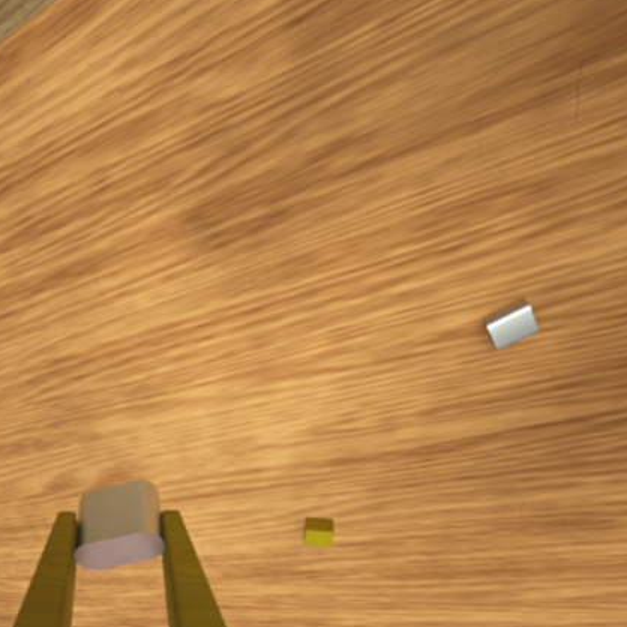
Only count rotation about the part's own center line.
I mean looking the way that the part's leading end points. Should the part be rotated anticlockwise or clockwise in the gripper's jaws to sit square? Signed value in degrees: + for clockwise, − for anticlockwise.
15

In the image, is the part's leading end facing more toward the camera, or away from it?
Away
